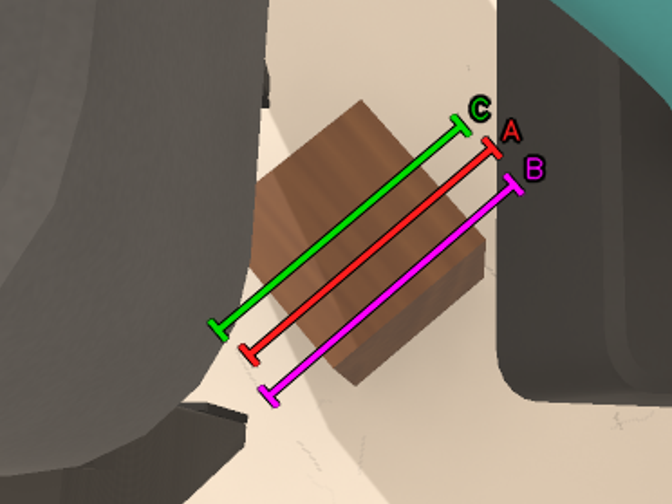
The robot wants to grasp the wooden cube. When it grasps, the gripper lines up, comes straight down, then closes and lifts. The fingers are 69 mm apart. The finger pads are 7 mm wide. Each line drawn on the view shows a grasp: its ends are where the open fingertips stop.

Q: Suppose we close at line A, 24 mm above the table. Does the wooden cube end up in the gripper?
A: Yes.
